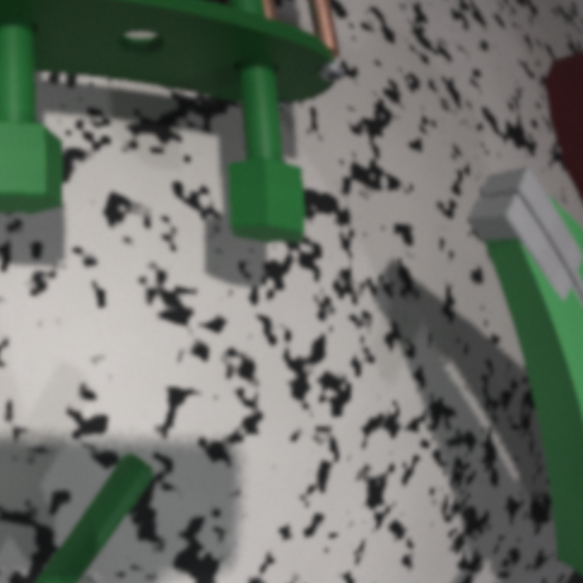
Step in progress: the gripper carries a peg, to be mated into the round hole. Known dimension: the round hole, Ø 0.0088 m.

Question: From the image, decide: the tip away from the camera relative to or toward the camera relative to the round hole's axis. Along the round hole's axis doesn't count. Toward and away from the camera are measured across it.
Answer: Away
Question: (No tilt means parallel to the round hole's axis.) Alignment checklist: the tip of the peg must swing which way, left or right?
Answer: left
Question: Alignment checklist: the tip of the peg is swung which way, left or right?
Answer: right
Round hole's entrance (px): (141, 43)
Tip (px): (142, 459)
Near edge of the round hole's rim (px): (140, 32)
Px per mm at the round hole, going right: 5.1
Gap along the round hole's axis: 86.4 mm
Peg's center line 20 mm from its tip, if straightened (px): (133, 550)
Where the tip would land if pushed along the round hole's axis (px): (143, 66)
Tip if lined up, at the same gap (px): (141, 469)
